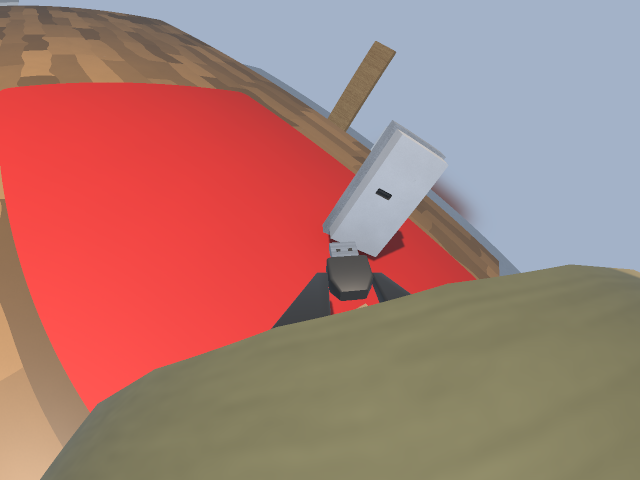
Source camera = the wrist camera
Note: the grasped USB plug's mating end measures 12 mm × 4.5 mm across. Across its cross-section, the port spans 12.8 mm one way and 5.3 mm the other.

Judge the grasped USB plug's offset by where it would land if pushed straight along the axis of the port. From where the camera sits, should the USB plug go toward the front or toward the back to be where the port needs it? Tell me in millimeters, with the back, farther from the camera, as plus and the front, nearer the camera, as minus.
+31.9 mm

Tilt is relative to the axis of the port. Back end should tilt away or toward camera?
toward

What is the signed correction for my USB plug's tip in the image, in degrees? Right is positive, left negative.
2.7°

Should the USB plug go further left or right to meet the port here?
right

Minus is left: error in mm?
-31.7 mm

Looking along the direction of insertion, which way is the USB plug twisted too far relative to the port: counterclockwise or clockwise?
counterclockwise

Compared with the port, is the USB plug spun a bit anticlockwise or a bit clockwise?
anticlockwise
